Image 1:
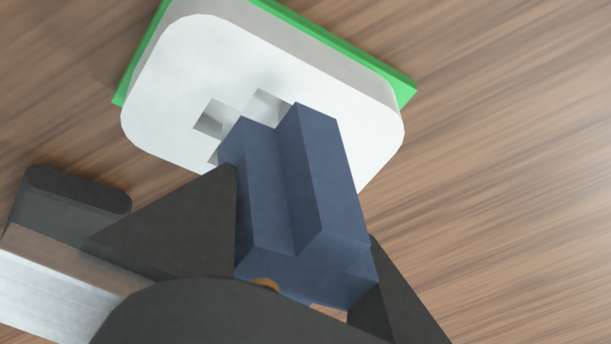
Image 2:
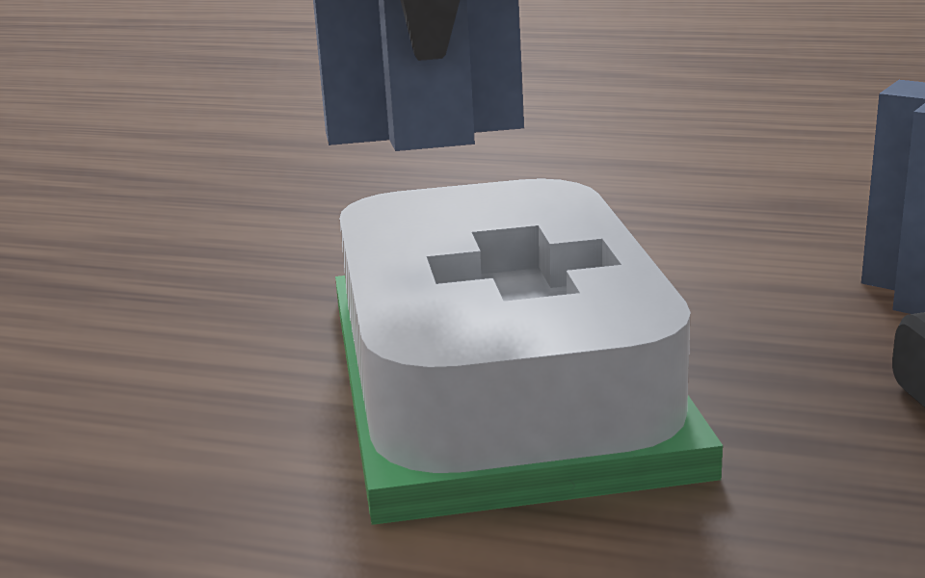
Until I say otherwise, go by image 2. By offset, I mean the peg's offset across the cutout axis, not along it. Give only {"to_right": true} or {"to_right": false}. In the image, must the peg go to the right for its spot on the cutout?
{"to_right": true}
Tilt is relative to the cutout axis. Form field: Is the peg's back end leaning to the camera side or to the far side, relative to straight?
The back end leans 6° to the far side.
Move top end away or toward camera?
toward
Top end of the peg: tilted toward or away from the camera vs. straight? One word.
away
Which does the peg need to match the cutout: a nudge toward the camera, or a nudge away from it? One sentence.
It needs a nudge away from the camera.
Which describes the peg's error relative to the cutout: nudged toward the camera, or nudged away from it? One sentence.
It's nudged toward the camera.
